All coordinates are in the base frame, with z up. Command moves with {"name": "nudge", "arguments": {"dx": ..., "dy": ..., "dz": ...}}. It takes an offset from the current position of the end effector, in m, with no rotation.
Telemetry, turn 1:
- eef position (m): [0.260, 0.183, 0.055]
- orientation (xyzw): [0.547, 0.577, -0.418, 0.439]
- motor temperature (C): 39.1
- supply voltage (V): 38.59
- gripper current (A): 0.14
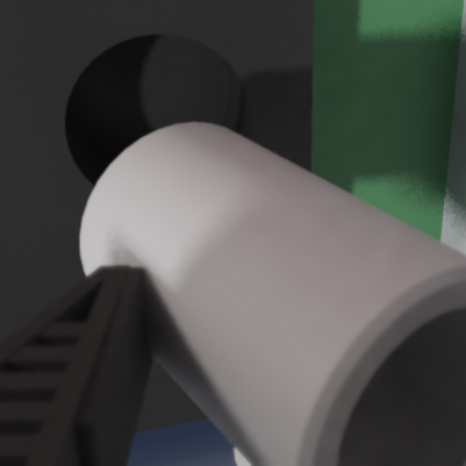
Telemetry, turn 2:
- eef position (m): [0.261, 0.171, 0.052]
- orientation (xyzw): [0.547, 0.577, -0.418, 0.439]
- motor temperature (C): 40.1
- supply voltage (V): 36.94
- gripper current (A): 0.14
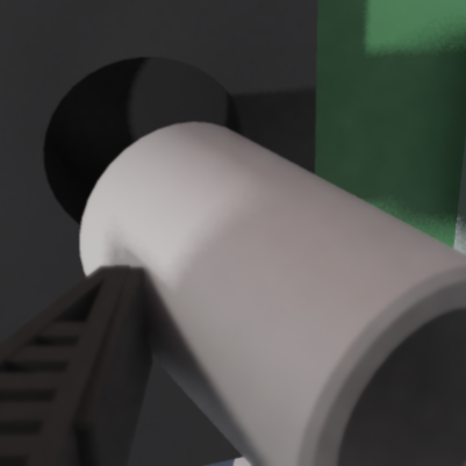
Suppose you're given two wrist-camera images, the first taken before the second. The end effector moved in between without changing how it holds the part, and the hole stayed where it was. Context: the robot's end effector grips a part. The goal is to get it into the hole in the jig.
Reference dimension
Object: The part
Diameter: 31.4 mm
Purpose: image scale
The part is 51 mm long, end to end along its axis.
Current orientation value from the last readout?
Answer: [0.547, 0.577, -0.418, 0.439]
